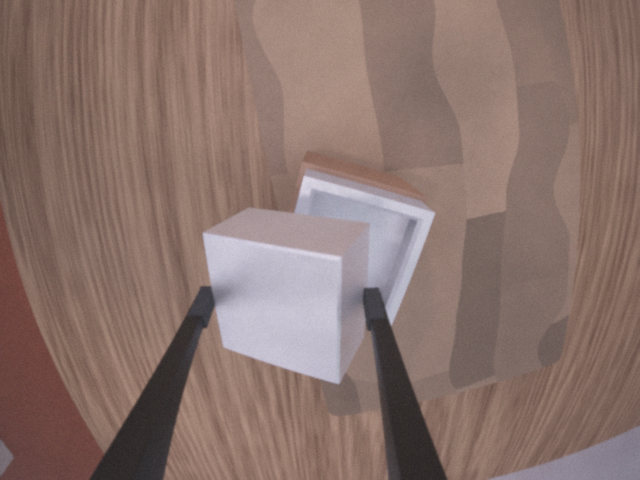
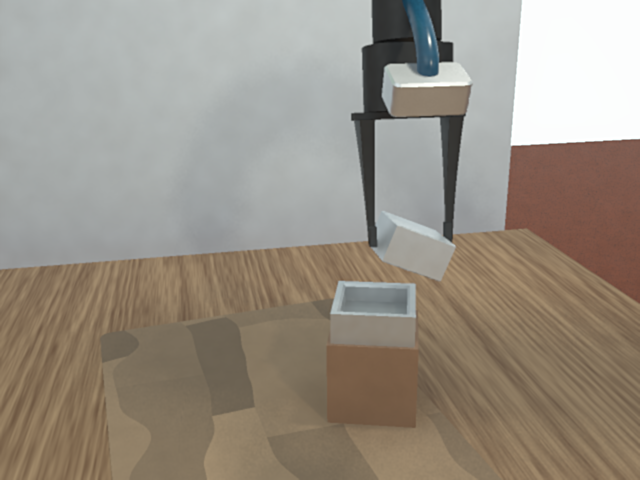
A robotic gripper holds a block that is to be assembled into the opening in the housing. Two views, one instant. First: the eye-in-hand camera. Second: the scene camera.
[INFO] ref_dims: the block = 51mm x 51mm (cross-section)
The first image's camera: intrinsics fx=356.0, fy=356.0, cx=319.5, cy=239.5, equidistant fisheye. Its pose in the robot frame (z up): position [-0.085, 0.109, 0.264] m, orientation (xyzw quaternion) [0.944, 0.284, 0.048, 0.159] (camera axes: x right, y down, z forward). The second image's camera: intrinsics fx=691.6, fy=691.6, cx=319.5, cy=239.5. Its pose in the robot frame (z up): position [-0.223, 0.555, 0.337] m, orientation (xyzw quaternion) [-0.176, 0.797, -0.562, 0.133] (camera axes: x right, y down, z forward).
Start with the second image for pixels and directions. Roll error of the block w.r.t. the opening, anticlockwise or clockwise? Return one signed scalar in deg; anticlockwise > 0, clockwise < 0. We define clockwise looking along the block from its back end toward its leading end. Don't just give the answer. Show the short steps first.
Across its leading end, its midline runs from (375, 252) to (429, 272)
Matched to the opening, that would run from (374, 251) to (430, 274)
So it's rolled about 15° anticlockwise
Final answer: +15
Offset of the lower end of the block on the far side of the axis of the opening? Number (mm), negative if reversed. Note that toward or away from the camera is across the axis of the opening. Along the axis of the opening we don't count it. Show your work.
The second image: leading end at (402, 262), opening at (374, 298)
The first image: leading end at (307, 272), opening at (352, 257)
Let g be the gap along the axis, d the offset away from the second image's camera, and s the offset to the right in the second image
s ≈ 22.1 mm
In the second image it looks 29.2 mm out along the axis: 0.91 g + 0.41 d - 0.01 s = 29.2
In the first image it looks 2.1 mm out along the axis: 0.38 g + 0.82 d - 0.43 s = 2.1
Solving: g = 32.8 mm, d = -1.1 mm
Final answer: -1.1
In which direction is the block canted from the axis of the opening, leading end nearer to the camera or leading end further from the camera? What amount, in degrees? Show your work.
If it were straight, the block would be seen about 69° from end-on
It's seen about 80° from end-on
Its back end leans 80 - 69 = 11° further from the camera, so its leading end points nearer to the camera
Final answer: nearer, 11 degrees
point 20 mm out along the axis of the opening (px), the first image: (355, 274)
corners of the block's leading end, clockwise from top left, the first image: (252, 209), (368, 224), (362, 333), (262, 309)
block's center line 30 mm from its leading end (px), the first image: (270, 311)
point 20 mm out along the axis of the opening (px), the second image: (375, 275)
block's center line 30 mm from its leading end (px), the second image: (417, 228)
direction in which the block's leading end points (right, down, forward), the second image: [-0.37, 0.91, 0.19]
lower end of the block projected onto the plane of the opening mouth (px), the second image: (401, 299)
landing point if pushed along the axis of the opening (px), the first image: (309, 245)
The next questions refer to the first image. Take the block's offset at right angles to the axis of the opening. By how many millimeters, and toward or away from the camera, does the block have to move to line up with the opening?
8.3 mm away from the camera.
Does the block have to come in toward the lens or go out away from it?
out
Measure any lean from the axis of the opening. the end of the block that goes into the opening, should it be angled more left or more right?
left
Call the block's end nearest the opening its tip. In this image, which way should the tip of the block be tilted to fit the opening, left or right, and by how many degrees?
Left, 24 degrees
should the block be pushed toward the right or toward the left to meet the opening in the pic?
toward the right
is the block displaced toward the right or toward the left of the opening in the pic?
toward the left
